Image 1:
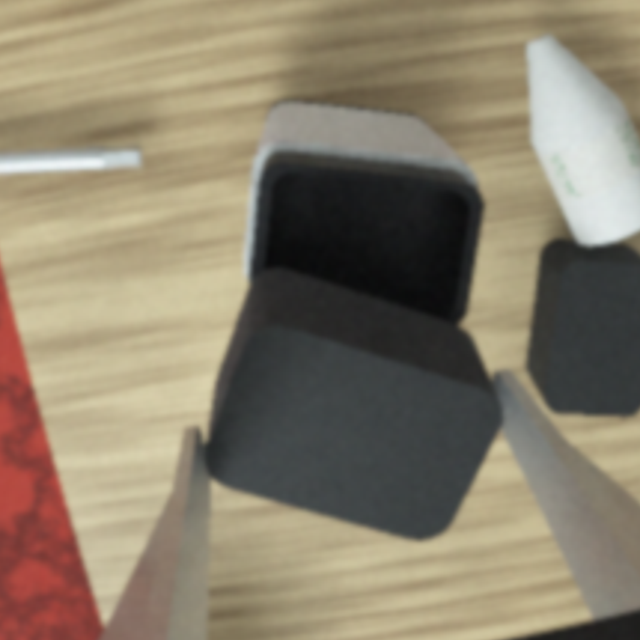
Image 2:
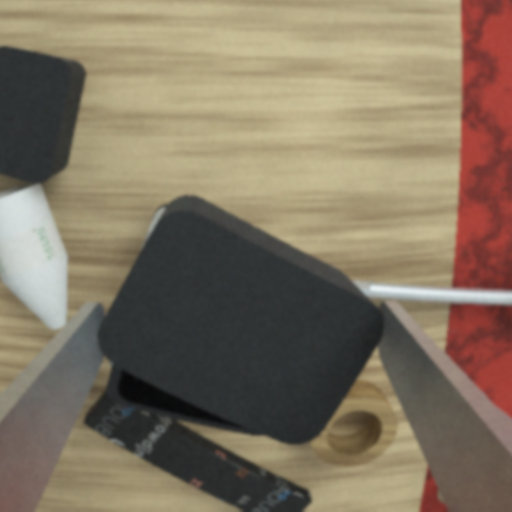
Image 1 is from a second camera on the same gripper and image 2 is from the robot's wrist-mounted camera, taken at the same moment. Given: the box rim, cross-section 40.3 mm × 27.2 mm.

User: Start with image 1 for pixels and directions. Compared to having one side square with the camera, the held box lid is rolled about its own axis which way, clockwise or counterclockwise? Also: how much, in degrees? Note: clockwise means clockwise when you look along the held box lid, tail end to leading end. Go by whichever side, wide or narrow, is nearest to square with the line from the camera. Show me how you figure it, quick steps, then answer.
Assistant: Across its leading end, its midline runs from (230, 335) to (453, 405)
Square to the camera, that would run from (226, 385) to (463, 355)
So it's rolled about 27° clockwise
Answer: 27 degrees clockwise

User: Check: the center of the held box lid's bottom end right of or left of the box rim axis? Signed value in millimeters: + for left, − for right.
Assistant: 7.3

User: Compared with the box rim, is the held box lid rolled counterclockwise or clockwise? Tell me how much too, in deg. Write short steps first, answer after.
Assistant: Across its leading end, its midline runs from (230, 335) to (453, 405)
Matched to the box rim, that would run from (225, 359) to (461, 381)
So it's rolled about 13° clockwise
Answer: 13 degrees clockwise

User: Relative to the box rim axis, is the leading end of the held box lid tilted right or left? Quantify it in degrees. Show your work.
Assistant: Leading end at (345, 370)
20 mm back along its center line: (351, 425)
If it were straight, that would be at (349, 415)
The difference has a component of 0.4 px right
At about 6.16 px/mm, that's 0.4 / 6.16 = 0.1 mm
Its tail end leans asin(0.1 / 20) = 0° that way
Answer: 0 degrees

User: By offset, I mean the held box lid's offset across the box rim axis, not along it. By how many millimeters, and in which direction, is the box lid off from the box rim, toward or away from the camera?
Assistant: 20.9 mm away from the camera

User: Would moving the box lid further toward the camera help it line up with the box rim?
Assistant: Yes

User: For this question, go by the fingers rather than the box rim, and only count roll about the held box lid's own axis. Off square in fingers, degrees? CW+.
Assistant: +29°

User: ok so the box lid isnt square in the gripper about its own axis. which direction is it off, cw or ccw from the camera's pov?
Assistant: cw

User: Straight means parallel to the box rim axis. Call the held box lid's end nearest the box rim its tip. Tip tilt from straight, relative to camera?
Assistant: 5° toward the camera.

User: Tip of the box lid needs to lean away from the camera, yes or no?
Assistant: Yes
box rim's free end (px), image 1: (365, 247)
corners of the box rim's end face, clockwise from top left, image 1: (260, 159), (487, 186), (464, 331), (245, 307)
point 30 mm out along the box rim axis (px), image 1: (378, 296)
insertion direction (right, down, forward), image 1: [0.08, -0.33, 0.94]
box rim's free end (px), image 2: (202, 375)
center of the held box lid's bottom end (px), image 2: (235, 297)
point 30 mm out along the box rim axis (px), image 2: (202, 452)
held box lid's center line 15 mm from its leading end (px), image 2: (239, 319)
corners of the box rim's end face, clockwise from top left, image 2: (128, 299), (306, 343), (270, 439), (102, 400)
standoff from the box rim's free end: 4.1 mm
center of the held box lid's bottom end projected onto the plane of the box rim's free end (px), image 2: (235, 290)
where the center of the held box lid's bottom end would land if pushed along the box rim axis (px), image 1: (344, 362)

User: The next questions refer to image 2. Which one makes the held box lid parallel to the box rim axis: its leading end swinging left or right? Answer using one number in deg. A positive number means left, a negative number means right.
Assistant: 0

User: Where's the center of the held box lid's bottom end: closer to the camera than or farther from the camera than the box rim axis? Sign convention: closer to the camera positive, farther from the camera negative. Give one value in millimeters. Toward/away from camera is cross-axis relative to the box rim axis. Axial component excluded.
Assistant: 20.7

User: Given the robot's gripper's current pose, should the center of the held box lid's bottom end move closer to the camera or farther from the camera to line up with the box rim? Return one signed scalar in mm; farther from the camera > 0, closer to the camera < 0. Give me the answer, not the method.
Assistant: 20.7
